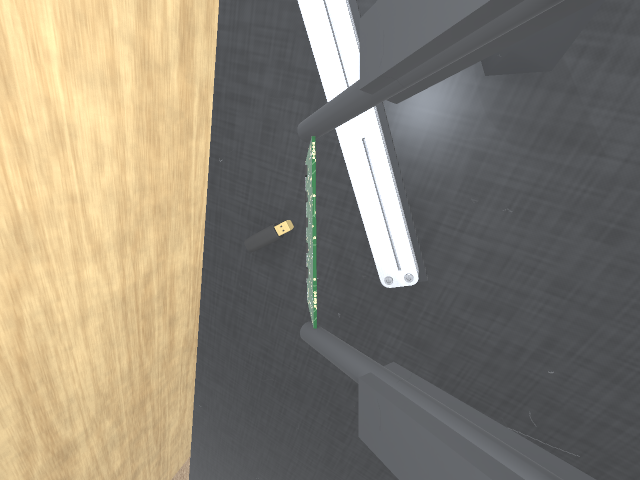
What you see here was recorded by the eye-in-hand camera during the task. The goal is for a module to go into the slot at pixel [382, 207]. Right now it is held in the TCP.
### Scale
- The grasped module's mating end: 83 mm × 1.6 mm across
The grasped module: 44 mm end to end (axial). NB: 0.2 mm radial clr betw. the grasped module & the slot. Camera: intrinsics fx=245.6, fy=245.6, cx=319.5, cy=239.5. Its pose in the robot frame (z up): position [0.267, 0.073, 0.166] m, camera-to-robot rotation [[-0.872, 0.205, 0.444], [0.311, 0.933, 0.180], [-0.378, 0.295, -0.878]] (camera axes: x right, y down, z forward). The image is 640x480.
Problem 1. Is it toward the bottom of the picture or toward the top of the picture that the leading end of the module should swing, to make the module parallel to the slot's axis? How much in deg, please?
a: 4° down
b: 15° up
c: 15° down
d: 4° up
b
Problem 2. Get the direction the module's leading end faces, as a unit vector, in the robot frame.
[0.53, 0.08, -0.84]
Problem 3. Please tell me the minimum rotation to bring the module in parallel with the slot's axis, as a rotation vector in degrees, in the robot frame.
[-5, 32, 0]
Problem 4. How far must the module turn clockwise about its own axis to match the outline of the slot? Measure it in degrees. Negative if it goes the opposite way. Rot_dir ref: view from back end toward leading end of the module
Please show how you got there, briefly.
Across its leading end, its midline runs from (306, 165) to (308, 296)
Matched to the slot, that would run from (287, 168) to (326, 292)
So it's rolled about 17° clockwise
Answer: -17
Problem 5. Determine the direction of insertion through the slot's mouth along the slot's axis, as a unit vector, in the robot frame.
[0.00, 0.00, -1.00]
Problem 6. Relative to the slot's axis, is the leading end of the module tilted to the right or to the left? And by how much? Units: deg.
Left, 28°
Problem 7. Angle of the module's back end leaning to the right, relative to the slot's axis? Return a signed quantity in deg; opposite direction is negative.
28
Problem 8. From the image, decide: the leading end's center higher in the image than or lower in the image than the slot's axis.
Lower
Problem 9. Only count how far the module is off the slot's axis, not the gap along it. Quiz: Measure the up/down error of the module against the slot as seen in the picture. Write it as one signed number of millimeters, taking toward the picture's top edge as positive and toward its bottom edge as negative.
-14.2 mm
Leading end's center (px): (307, 231)
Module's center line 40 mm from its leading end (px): (313, 234)
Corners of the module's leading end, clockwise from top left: (305, 165), (308, 165), (309, 296), (306, 296)
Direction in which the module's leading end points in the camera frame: [-0.12, -0.06, 0.99]
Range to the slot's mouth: 15.4 cm
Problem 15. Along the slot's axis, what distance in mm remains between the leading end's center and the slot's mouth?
Can't tell exactly when looking along the axis: roughly 17 to 34 mm. A look from the side would help.
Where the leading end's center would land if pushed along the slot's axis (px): (320, 223)
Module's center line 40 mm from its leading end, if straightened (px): (271, 254)
